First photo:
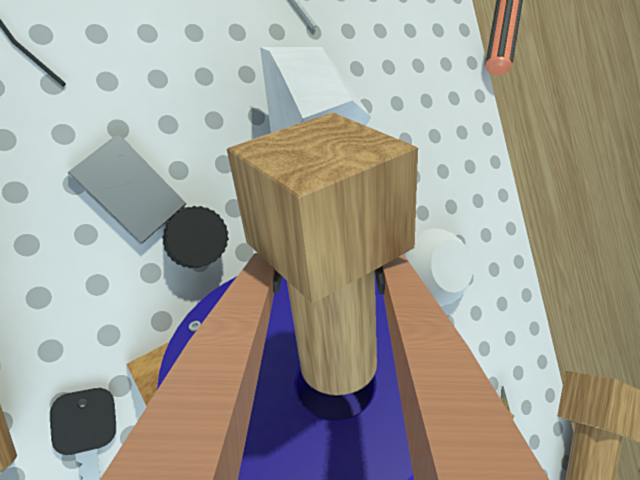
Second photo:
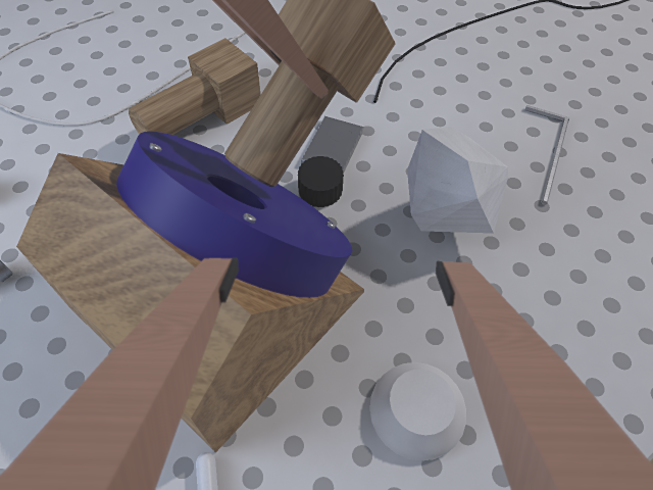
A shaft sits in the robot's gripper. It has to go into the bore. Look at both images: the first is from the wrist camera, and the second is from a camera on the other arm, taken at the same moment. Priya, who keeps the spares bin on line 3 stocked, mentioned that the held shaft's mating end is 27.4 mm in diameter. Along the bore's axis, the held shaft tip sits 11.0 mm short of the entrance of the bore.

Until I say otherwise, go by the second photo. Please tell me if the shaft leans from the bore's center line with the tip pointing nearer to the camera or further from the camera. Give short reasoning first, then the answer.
If it were straight, the shaft would be seen about 80° from end-on
It's seen about 84° from end-on
Its rear end leans 84 - 80 = 4° further from the camera, so its tip points nearer to the camera
So: Nearer
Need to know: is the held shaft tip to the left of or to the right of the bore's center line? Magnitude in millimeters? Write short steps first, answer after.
Tip at (249, 171), bore at (237, 191)
Gap along the axis ≈ 11.0 mm
Pushed straight in, it lands at (237, 192)
Its miss has a component of 0.9 px to the right
Scale that way ≈ 2.2 px/mm
Offset = 0.9 / 2.2 = 0.4 mm
So: 0.4 mm right
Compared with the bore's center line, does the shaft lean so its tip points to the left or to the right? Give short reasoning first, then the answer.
Tip at (249, 171)
50 mm back along its center line: (309, 77)
If it were straight, that would be at (302, 72)
The difference has a component of 7.8 px to the right
At about 2.32 px/mm, that's 7.8 / 2.32 = 3.4 mm
Its rear end leans asin(3.4 / 50) = 4° that way, so its tip points to the left
So: Left
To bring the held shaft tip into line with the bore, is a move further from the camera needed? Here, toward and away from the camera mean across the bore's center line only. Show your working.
The second photo: tip at (249, 171), bore at (237, 191)
The first photo: tip at (338, 365), bore at (335, 382)
Let g be the gap along the axis, d the offset away from the second photo's camera, and s the offset to the right in the second photo
s ≈ 0.4 mm
In the second photo it looks 10.4 mm out along the axis: 0.97 g + 0.22 d = 10.4
In the first photo it looks 1.5 mm across the axis (right is positive): -0.93 d + 0.38 s = 1.5
Solving: g = 11.1 mm, d = -1.4 mm
So: Yes
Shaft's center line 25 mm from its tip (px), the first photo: (334, 315)
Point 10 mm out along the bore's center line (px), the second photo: (247, 172)
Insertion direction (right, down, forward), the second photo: [-0.50, 0.83, 0.23]
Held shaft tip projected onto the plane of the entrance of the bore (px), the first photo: (339, 382)
